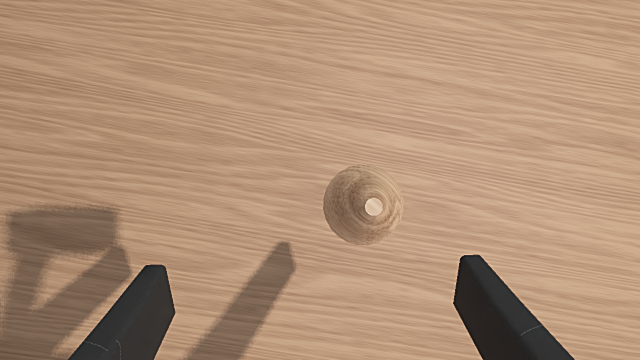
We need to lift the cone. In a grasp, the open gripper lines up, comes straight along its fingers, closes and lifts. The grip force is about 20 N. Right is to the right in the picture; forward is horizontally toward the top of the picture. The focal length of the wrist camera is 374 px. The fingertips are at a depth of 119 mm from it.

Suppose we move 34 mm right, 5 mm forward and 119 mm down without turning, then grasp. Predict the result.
It slips out of the fingers as they lift.
